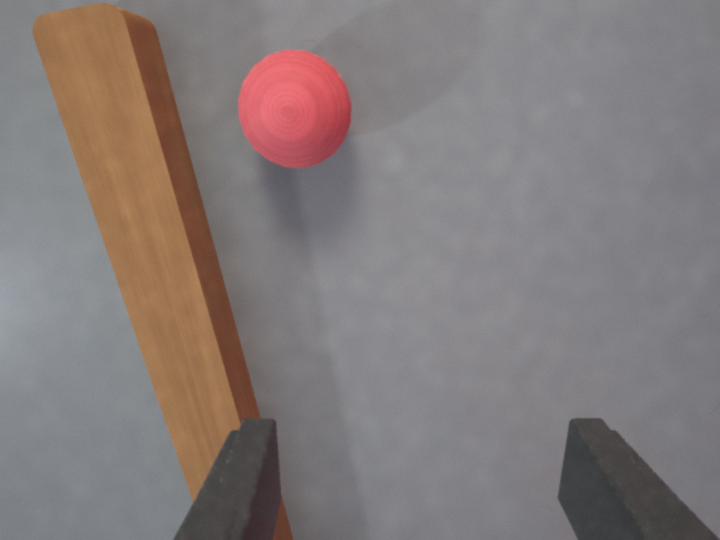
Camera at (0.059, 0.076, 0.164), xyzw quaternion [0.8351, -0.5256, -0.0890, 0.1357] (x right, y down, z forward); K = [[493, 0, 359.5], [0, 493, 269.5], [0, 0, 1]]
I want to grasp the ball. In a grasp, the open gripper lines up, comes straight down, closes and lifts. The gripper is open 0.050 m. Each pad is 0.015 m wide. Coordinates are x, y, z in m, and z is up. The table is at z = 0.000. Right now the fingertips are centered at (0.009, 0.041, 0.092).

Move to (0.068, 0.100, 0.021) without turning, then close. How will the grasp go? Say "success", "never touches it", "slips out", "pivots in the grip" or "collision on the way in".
slips out

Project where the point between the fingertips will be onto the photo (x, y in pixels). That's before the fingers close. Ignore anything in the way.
(295, 27)
